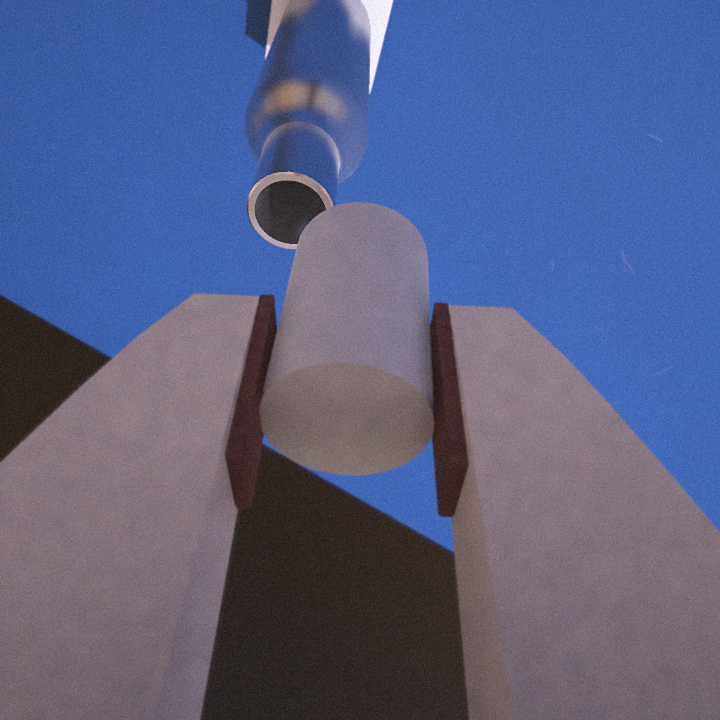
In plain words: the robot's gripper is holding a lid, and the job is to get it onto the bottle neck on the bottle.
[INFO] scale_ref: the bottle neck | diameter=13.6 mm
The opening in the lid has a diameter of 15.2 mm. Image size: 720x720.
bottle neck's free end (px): (290, 213)
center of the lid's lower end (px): (361, 259)
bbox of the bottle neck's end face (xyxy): [246, 172, 334, 250]
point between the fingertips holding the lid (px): (353, 325)
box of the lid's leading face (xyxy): [296, 201, 427, 309]
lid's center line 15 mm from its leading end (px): (354, 333)
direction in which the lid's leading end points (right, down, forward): [0.05, -0.70, 0.71]
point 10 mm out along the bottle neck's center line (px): (283, 250)
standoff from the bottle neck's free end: 13 mm
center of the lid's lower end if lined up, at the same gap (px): (280, 264)
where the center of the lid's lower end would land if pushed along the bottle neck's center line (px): (363, 208)

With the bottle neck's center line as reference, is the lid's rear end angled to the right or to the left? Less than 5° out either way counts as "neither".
neither

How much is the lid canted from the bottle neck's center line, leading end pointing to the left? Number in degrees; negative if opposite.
-2.1

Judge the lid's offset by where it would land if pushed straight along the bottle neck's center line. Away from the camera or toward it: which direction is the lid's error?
Toward the camera.

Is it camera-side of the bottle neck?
Yes.
